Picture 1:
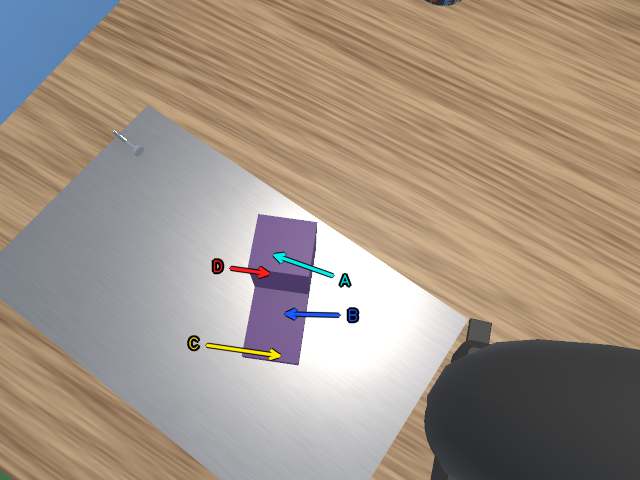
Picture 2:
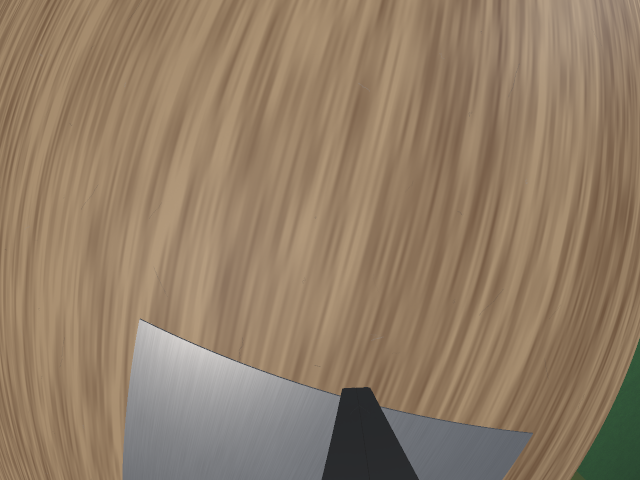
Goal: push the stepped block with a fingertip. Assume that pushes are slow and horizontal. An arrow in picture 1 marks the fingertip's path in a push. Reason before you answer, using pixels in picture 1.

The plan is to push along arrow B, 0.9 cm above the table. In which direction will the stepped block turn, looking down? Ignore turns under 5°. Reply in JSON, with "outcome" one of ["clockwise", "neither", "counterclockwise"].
Center of mass: (283, 270)
Path: (338, 315) to (286, 313)
Looking along the push, its line passes 3.4 cm left of the center of mass.
Pushing on the left turns it clockwise.
Answer: {"outcome": "clockwise"}
